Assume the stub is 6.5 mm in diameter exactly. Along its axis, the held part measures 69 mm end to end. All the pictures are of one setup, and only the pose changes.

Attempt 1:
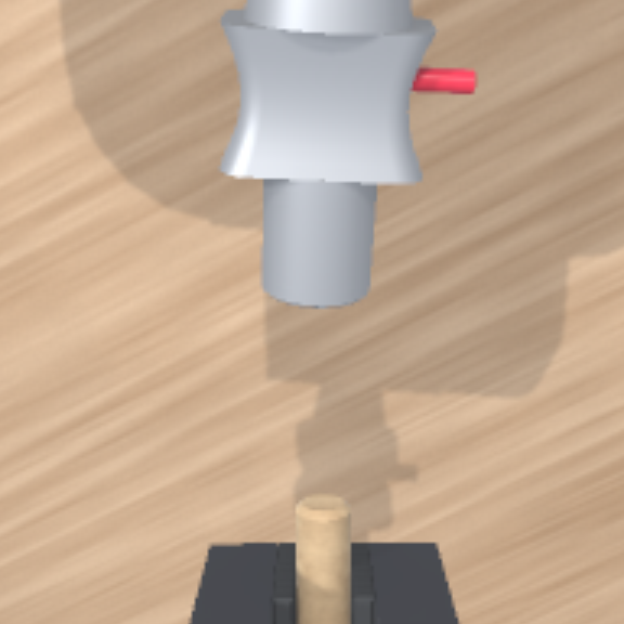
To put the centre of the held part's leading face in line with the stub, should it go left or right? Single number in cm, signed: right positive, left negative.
0.06
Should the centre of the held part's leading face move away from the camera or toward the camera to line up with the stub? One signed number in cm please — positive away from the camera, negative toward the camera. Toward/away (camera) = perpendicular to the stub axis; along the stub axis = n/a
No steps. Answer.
0.83
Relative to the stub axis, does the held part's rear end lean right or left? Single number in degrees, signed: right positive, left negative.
3
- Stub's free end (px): (323, 502)
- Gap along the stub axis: 2.71 cm

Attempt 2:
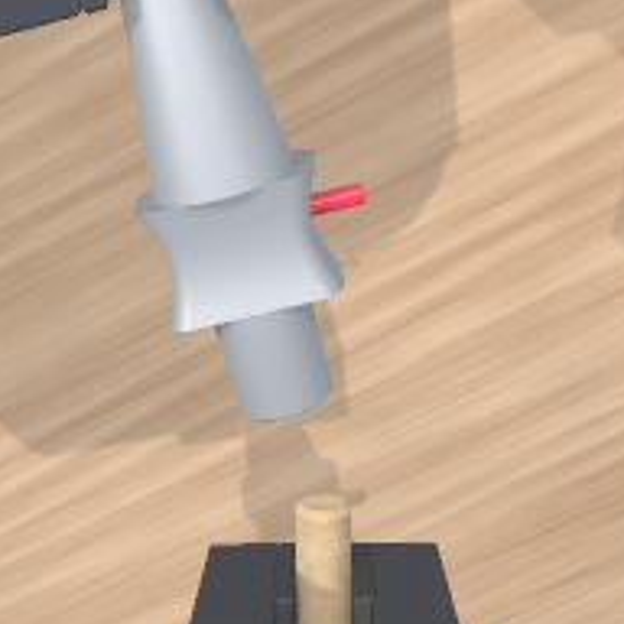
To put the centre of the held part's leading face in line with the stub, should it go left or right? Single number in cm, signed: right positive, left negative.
0.39
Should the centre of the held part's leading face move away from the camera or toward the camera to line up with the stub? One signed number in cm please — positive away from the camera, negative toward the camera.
0.04
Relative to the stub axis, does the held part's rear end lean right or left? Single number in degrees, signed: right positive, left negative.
-13
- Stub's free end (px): (323, 502)
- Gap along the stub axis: 1.30 cm
